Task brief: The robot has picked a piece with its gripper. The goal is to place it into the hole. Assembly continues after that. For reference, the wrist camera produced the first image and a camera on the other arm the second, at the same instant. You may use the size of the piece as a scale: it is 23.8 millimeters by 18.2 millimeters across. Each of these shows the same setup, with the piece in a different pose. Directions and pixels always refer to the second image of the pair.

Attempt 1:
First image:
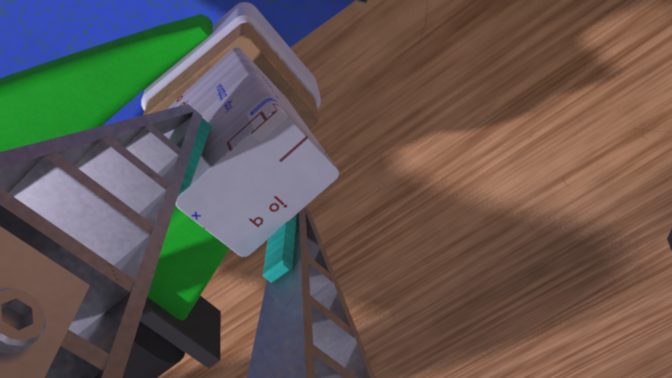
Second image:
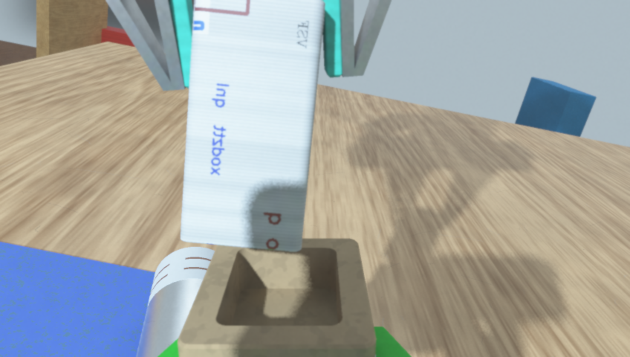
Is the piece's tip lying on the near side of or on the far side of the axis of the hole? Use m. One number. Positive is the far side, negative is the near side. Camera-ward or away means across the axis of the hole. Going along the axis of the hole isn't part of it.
+0.0041

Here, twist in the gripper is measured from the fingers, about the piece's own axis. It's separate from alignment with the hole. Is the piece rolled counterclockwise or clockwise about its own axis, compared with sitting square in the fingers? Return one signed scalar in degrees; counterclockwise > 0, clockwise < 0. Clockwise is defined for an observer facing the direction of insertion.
-3

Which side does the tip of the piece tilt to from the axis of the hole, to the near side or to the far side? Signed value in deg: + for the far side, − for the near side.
-10

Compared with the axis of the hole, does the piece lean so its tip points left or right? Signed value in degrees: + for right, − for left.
-7
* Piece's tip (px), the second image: [249, 226]
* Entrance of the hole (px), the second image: [283, 281]
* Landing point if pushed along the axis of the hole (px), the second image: [251, 270]

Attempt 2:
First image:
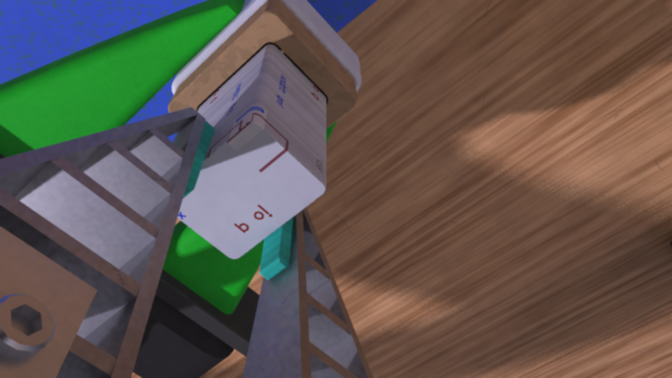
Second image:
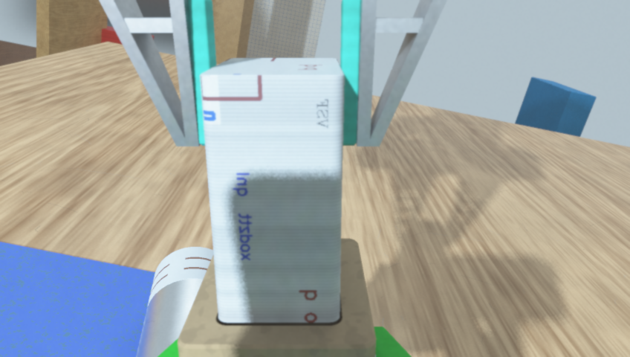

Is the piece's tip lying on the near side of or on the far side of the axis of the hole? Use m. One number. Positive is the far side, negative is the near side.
0.0000

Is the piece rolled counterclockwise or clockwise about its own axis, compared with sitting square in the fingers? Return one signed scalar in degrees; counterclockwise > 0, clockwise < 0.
0

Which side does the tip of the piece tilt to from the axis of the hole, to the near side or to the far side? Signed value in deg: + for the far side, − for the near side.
0

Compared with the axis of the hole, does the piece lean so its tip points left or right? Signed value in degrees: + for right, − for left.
0
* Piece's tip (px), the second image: [283, 280]
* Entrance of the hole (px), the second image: [283, 281]
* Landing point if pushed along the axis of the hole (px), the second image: [283, 281]

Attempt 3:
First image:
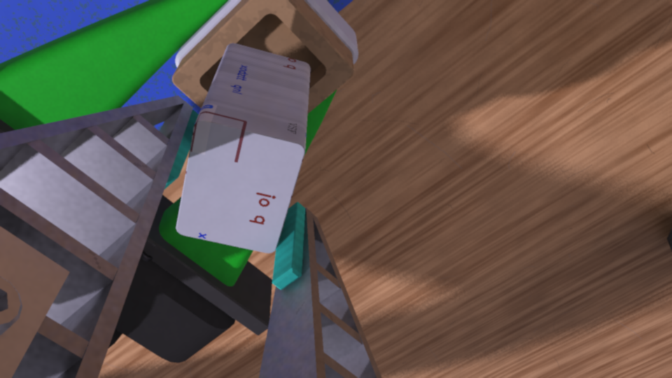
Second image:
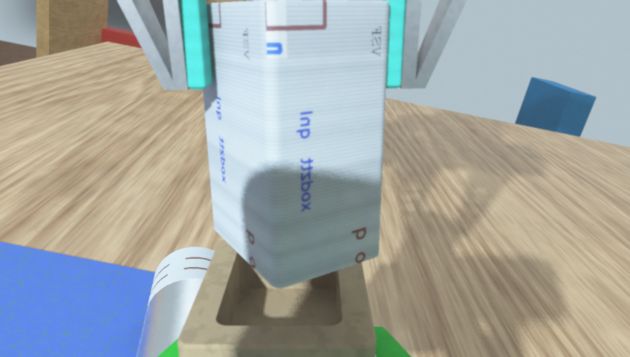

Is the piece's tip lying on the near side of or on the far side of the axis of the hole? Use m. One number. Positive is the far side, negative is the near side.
-0.0021

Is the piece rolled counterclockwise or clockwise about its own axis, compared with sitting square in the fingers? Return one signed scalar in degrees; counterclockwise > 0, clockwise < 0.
+32

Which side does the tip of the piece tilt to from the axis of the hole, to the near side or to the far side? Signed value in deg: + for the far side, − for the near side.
0

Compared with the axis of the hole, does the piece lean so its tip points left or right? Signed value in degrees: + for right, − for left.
0
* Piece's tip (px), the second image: [291, 240]
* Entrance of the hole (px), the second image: [283, 281]
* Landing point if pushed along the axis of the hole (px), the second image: [292, 287]

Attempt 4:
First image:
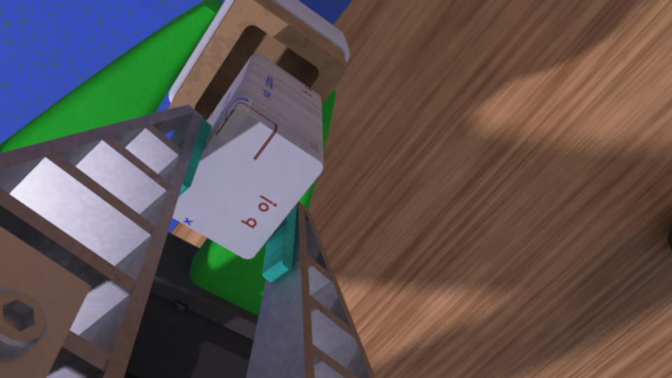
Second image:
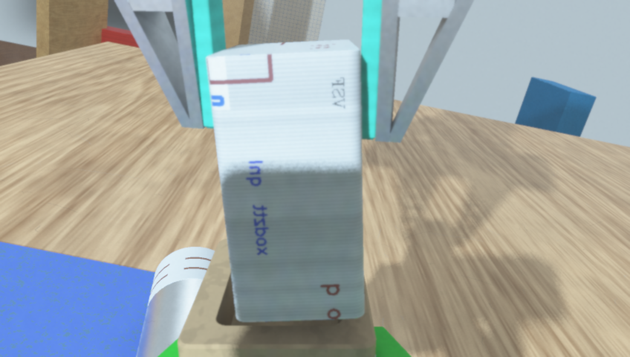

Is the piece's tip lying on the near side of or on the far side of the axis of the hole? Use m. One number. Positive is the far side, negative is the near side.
-0.0037

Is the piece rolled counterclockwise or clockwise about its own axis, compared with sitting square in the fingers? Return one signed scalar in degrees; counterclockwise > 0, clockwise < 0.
+11

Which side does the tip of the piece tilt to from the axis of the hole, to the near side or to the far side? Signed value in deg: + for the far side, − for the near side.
0

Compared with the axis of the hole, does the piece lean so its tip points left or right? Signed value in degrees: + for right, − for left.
+3
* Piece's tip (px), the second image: [302, 276]
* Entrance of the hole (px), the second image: [283, 281]
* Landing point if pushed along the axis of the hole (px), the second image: [302, 292]

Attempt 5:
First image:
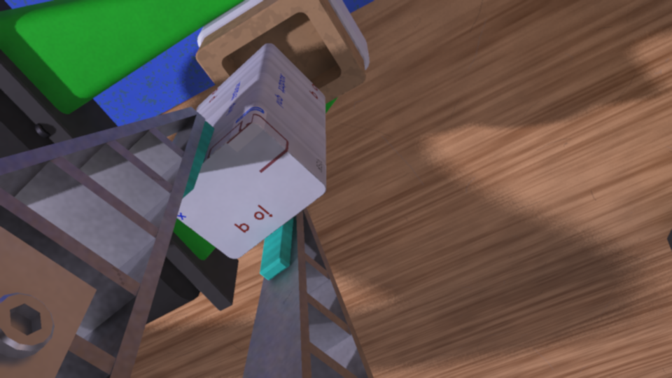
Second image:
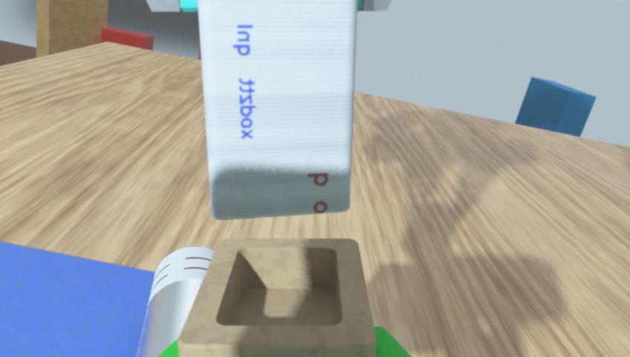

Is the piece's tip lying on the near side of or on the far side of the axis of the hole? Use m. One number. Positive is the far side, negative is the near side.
-0.0035

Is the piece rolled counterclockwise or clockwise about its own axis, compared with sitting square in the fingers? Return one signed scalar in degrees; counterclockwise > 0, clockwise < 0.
0

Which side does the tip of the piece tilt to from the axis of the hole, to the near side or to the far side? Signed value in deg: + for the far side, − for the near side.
0

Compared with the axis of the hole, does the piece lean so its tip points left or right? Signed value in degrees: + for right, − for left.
-1
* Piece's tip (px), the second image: [273, 185]
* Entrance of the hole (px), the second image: [283, 281]
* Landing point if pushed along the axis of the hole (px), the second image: [276, 292]
